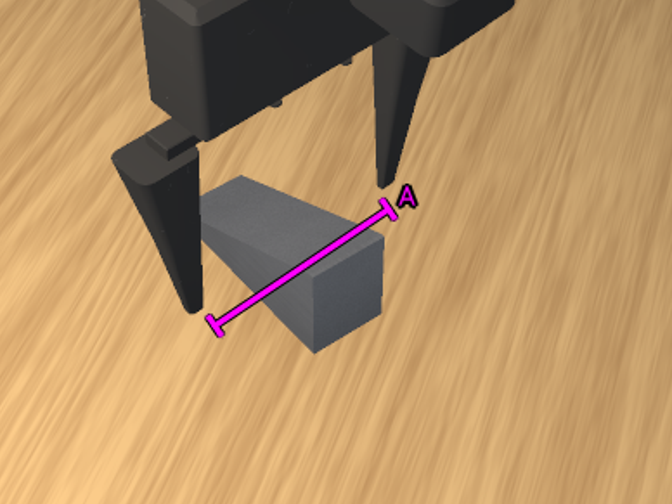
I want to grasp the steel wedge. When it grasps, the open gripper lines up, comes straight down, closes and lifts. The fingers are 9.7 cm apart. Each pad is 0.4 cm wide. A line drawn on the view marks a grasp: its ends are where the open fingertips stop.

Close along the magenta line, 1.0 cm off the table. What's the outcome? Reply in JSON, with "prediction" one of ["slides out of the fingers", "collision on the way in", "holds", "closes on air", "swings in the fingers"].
{"prediction": "holds"}
